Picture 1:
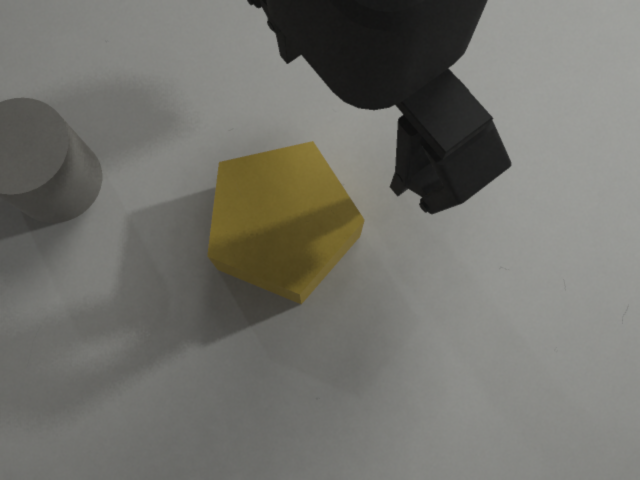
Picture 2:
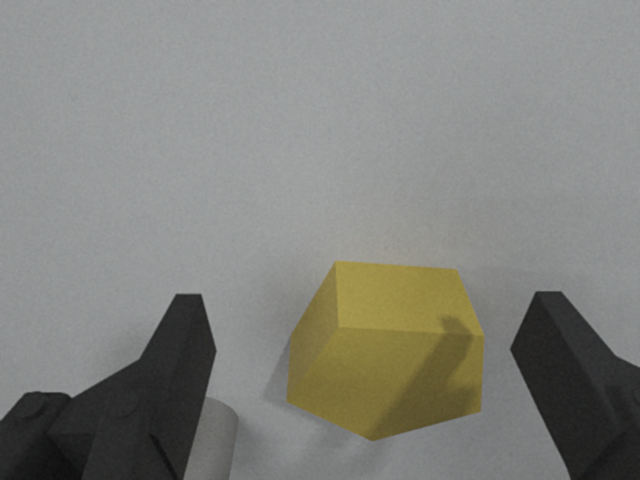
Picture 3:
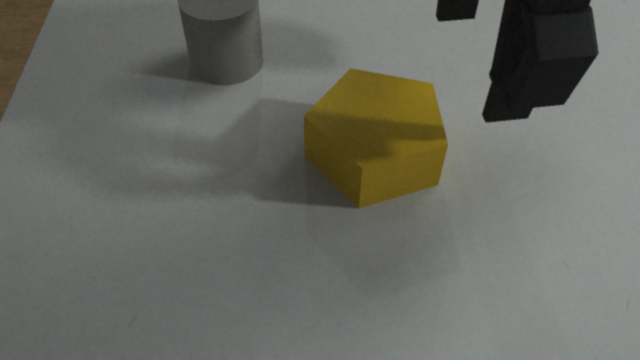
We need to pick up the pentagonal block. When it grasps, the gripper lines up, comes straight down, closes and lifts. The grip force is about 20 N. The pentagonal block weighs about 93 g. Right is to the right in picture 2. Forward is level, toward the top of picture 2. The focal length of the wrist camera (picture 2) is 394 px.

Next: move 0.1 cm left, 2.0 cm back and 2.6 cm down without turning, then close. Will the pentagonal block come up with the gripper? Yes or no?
No

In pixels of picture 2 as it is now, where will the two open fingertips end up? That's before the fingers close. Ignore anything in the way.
(234, 302) and (463, 301)

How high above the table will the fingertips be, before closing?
2.0 cm
